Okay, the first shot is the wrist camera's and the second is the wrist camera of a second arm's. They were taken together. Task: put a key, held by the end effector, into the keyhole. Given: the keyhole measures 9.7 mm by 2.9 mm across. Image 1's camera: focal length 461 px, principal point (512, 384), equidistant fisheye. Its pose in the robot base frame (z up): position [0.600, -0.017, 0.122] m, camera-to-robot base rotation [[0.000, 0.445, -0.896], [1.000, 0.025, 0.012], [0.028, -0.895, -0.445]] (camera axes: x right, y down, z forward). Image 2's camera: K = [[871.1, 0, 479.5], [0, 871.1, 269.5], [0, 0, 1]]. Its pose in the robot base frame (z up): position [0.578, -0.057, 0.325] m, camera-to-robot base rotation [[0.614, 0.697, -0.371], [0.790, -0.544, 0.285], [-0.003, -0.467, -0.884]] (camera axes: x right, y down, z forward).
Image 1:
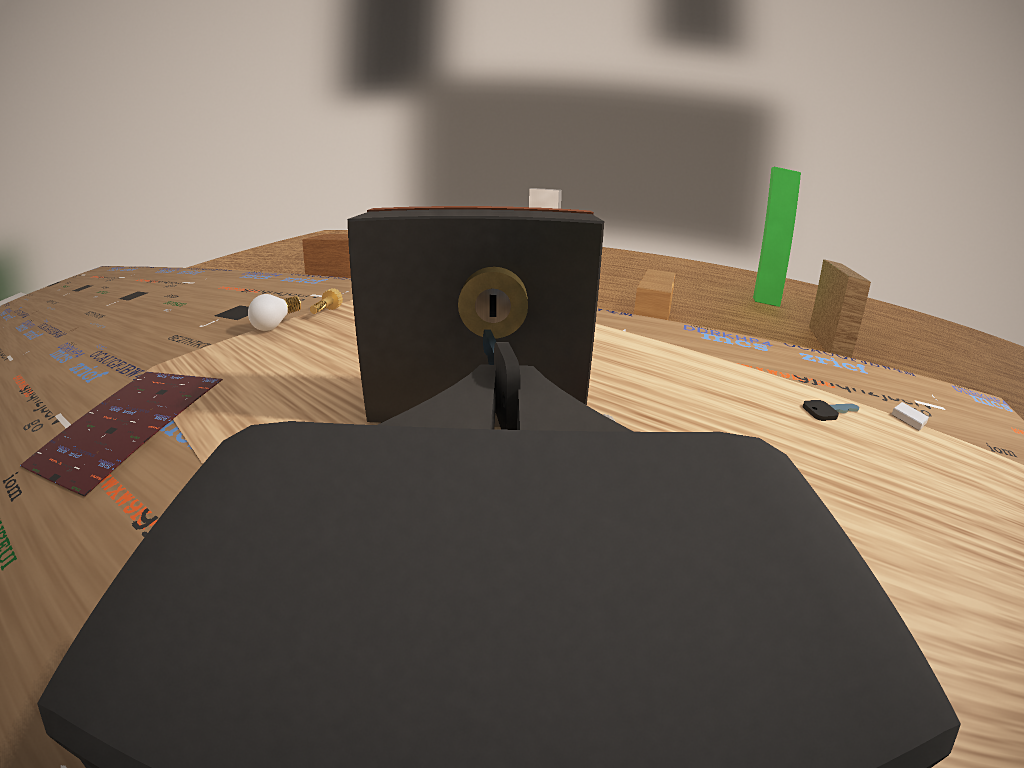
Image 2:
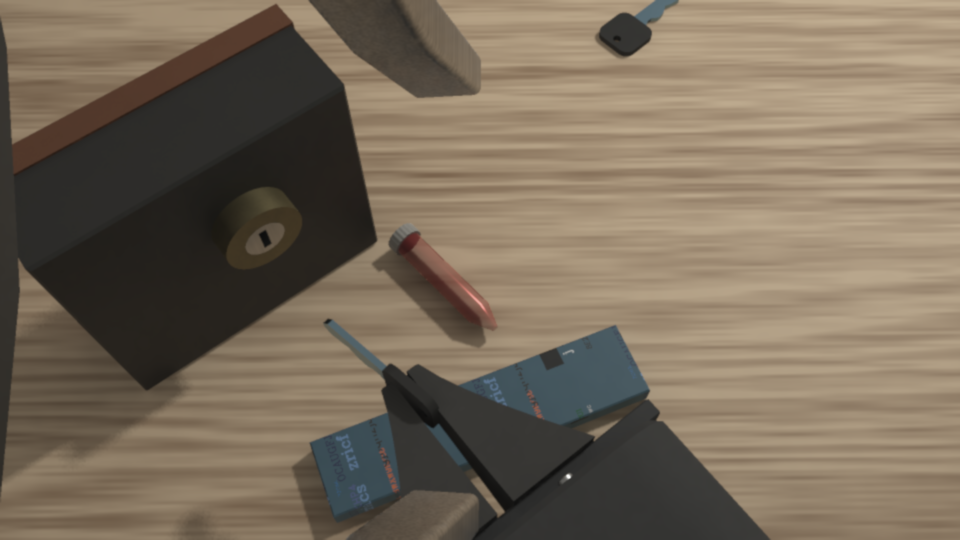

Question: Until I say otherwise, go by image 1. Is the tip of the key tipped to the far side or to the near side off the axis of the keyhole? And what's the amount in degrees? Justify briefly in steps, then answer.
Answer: Tip at (486, 339)
30 mm back along its center line: (500, 374)
If it were straight, that would be at (480, 377)
The difference has a component of 4.7 px to the near side
At about 3.24 px/mm, that's 4.7 / 3.24 = 1.5 mm
Its back end leans asin(1.5 / 30) = 3° that way, so its tip points to the far side
Answer: 3° to the far side
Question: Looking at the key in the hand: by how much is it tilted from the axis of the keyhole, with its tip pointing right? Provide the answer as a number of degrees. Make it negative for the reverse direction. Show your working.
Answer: Tip at (486, 339)
30 mm back along its center line: (500, 374)
If it were straight, that would be at (480, 377)
The difference has a component of 19.3 px right
At about 3.59 px/mm, that's 19.3 / 3.59 = 5.4 mm
Its back end leans asin(5.4 / 30) = 10° that way, so its tip points left
Answer: -10
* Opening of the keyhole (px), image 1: (492, 305)
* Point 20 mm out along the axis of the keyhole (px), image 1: (490, 321)
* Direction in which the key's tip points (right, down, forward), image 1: [-0.18, -0.42, 0.89]
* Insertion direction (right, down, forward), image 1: [0.00, -0.45, 0.90]
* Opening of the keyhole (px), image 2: (265, 238)
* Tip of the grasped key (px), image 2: (326, 322)
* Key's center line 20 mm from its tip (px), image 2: (369, 359)
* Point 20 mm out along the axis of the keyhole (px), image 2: (296, 279)
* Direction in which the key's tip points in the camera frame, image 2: [-0.75, -0.57, 0.34]
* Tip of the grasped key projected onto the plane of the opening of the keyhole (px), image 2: (263, 239)
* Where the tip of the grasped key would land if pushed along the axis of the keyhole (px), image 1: (491, 305)
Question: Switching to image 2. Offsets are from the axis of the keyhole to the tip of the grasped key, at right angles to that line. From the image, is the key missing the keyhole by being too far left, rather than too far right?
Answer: Yes
